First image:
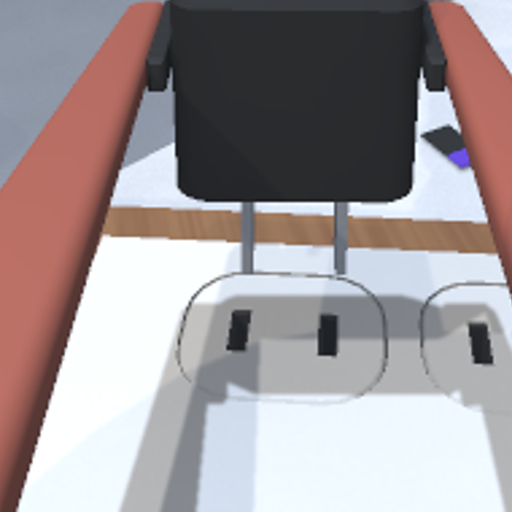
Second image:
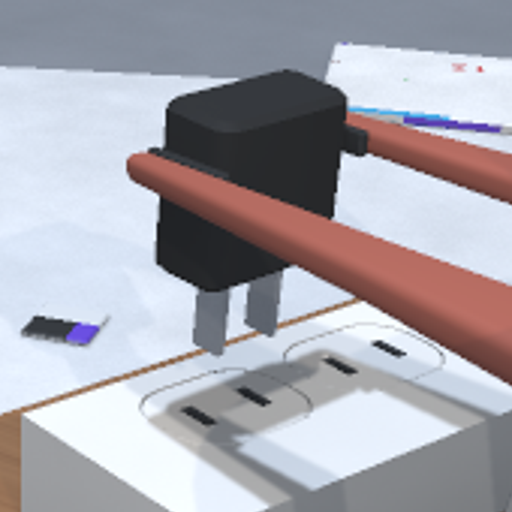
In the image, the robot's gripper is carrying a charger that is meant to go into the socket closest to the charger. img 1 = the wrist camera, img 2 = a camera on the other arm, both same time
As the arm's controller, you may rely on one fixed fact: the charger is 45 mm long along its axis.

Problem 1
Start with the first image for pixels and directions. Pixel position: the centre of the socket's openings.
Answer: (283, 332)
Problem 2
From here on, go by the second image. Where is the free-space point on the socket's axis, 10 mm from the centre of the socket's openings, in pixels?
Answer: (229, 354)
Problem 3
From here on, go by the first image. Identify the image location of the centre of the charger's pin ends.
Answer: (293, 259)
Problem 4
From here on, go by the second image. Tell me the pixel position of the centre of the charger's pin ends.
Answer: (234, 340)
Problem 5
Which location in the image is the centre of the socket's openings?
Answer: (226, 406)
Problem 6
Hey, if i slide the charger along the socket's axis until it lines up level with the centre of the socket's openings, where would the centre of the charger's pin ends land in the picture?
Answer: (230, 402)
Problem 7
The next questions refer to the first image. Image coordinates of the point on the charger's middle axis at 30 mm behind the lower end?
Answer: (296, 72)
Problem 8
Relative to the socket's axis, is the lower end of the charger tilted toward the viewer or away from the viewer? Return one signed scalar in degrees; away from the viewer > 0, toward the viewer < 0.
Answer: 2
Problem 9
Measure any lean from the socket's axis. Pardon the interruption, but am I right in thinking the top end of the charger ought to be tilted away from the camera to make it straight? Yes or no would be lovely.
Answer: Yes
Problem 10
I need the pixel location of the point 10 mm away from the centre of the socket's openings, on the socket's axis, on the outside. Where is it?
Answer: (283, 274)
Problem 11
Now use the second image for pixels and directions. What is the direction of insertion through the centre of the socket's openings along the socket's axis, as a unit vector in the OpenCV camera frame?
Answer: [-0.05, 0.88, 0.47]
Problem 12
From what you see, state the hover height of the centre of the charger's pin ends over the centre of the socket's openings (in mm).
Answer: 12.1 mm
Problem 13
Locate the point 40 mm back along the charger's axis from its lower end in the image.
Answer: (256, 121)
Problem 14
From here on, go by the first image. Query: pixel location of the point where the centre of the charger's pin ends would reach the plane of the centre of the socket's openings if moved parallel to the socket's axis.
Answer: (293, 329)
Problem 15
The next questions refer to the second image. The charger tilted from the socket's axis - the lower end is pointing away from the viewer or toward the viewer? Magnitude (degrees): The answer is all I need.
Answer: Away, 1°
